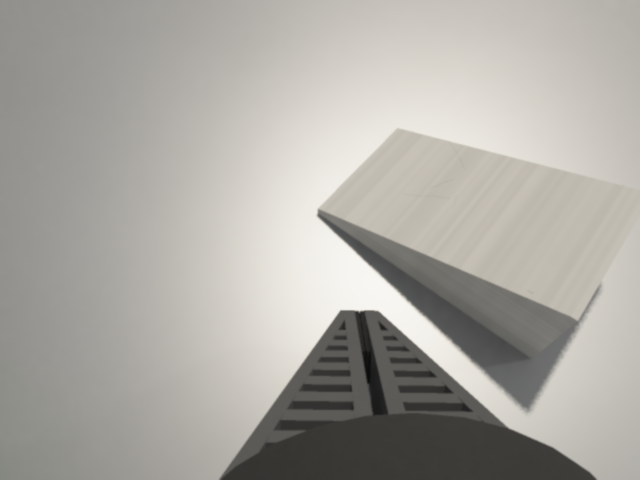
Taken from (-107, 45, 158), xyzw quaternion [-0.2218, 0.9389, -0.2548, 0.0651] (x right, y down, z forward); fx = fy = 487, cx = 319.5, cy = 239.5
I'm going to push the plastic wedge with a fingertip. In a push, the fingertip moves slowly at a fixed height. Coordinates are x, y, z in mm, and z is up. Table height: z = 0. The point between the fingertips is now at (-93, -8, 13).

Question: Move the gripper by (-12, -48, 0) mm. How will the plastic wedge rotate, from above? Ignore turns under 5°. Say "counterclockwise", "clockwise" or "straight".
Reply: clockwise
